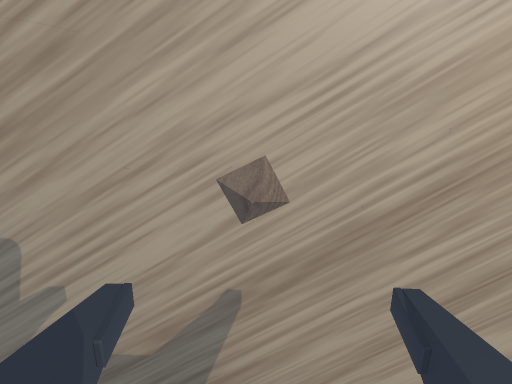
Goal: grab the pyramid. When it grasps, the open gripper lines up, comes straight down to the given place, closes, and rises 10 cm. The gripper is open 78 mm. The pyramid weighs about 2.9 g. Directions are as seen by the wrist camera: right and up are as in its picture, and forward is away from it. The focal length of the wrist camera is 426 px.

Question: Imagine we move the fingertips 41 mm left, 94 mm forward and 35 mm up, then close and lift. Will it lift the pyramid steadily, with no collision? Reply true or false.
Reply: false
